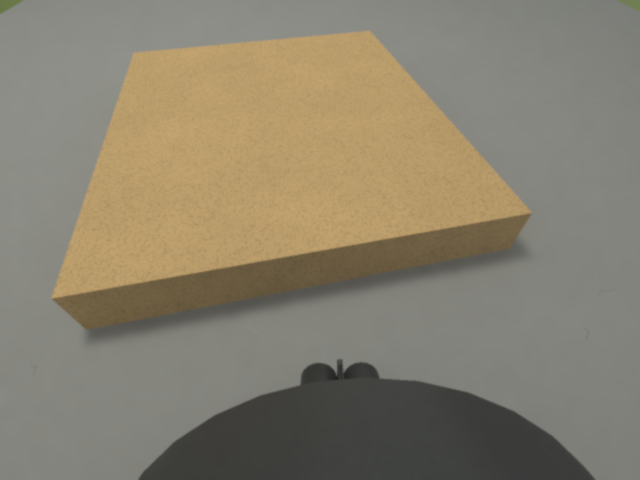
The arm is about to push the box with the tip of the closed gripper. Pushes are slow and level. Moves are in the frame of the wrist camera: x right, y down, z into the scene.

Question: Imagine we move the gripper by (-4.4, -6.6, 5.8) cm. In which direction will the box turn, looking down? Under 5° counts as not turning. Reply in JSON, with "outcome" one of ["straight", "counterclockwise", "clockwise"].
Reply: {"outcome": "clockwise"}
